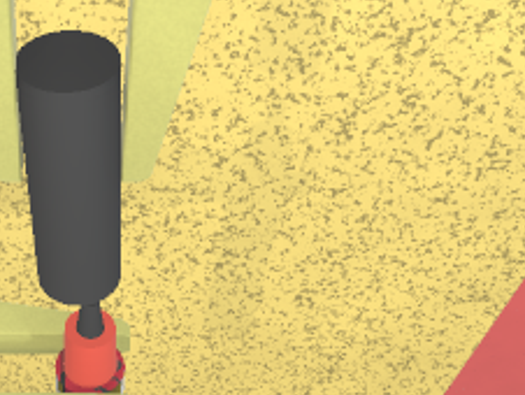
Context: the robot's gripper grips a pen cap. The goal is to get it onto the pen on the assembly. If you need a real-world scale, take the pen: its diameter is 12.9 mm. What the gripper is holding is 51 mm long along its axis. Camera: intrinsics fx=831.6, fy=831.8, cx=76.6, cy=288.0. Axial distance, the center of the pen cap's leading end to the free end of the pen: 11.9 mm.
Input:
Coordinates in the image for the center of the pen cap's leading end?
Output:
[79, 274]
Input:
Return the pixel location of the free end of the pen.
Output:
[90, 300]
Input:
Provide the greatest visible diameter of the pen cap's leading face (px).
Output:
83
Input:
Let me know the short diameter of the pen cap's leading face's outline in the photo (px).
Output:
62
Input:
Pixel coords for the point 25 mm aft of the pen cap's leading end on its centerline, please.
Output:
[74, 183]
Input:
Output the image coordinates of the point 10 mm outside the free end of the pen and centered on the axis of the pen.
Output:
[90, 269]
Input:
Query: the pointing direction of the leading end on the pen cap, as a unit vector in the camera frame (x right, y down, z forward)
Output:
[0.04, 0.65, 0.76]
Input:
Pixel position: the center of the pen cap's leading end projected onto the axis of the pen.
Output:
[90, 263]
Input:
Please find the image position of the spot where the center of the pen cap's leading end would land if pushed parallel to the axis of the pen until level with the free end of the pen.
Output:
[79, 310]
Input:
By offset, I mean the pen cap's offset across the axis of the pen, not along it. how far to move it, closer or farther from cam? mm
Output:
farther, 3.0 mm
